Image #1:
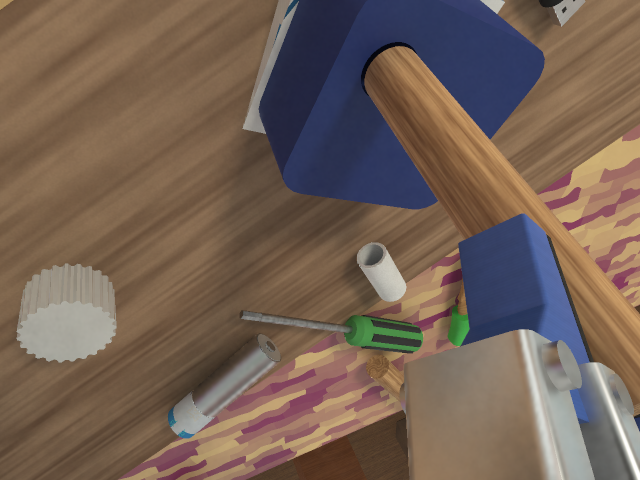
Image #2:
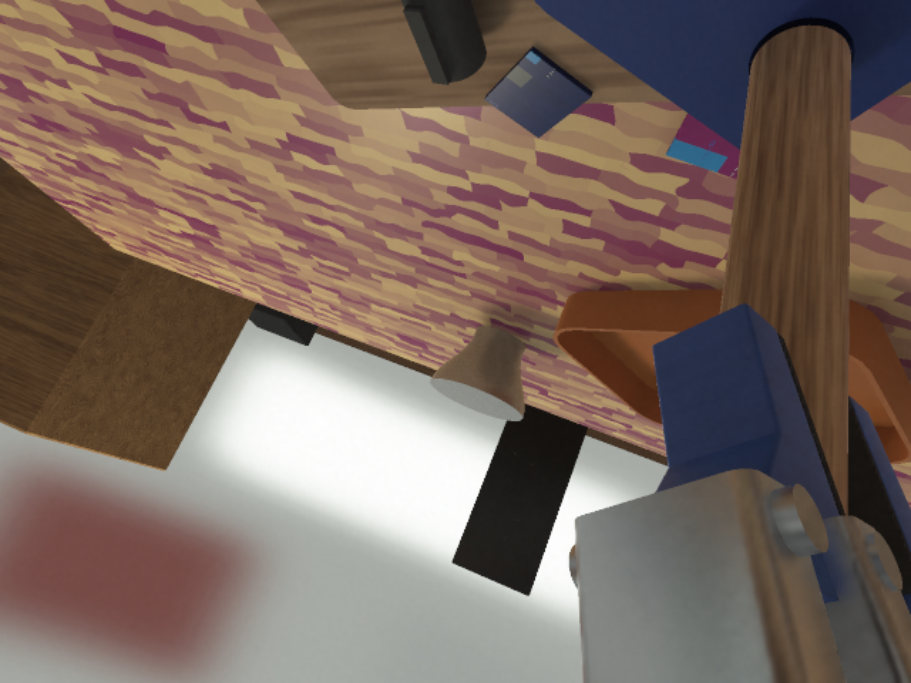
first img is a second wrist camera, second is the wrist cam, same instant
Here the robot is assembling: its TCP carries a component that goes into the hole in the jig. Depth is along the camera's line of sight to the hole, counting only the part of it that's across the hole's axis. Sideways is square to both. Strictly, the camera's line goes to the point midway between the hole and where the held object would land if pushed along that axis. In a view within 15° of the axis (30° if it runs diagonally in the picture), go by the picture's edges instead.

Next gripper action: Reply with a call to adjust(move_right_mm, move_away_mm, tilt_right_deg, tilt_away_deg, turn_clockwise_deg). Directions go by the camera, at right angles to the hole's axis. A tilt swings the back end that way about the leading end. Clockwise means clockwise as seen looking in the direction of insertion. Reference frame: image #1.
adjust(-0.1, 0.0, 0, 0, 0)
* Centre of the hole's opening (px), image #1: (389, 72)
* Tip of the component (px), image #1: (392, 74)
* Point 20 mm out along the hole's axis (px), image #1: (422, 115)
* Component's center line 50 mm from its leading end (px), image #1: (491, 207)
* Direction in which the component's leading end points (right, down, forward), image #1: [-0.30, -0.75, 0.60]
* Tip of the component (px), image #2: (798, 67)
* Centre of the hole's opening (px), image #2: (799, 62)
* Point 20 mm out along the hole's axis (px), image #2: (794, 139)
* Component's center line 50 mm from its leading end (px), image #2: (783, 294)
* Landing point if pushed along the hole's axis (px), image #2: (799, 62)
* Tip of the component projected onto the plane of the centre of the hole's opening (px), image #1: (389, 72)
